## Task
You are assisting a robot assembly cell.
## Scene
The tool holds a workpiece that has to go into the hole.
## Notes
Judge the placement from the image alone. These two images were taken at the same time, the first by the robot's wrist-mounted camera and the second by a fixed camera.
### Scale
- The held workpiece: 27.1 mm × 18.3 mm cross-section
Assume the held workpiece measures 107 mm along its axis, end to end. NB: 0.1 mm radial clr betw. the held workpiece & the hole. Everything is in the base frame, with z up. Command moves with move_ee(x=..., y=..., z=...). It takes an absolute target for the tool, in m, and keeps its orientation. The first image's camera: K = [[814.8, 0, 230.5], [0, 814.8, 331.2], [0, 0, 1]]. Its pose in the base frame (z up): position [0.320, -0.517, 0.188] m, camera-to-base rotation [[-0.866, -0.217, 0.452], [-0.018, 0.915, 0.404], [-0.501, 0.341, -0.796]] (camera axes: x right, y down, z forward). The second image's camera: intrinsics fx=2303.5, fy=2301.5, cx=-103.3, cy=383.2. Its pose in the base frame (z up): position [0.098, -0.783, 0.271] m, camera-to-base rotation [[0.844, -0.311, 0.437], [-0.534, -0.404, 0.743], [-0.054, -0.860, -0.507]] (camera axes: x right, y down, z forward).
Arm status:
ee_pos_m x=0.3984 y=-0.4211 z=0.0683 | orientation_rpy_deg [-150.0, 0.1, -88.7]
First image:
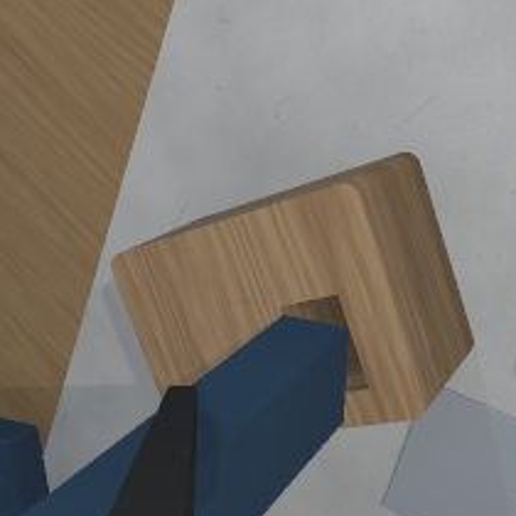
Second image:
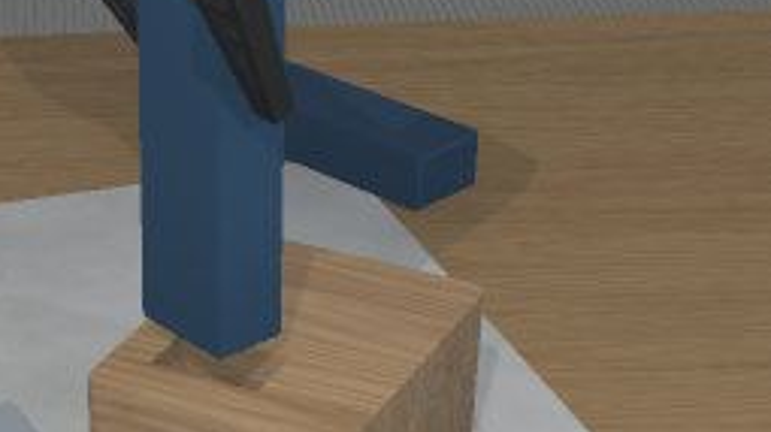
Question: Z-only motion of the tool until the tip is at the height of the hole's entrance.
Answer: move_ee(x=0.3984, y=-0.4211, z=0.0607)
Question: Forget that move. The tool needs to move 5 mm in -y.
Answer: move_ee(x=0.3984, y=-0.4261, z=0.0683)
